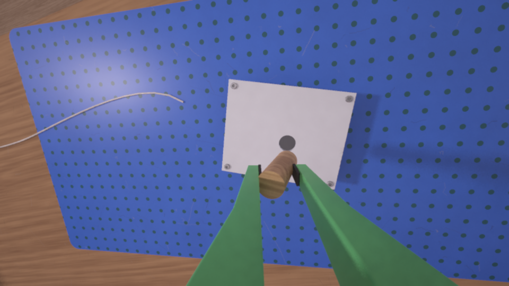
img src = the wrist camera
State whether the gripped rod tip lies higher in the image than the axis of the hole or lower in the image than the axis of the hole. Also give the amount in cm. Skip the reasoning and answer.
0.08 cm lower

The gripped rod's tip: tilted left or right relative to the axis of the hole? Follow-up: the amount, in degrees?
10° right

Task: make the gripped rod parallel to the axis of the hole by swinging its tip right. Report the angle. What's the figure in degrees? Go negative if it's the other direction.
-10
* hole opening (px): [287, 143]
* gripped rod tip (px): [286, 160]
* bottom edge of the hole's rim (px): [287, 151]
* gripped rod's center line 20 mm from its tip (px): [280, 169]
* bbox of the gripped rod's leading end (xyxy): [276, 150, 297, 170]

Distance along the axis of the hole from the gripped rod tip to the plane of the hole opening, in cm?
Can't tell exactly from nearly end-on: probably 3.30 to 5.30 cm. A side view would help.
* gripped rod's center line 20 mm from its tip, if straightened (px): [286, 170]
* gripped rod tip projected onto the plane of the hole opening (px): [287, 144]
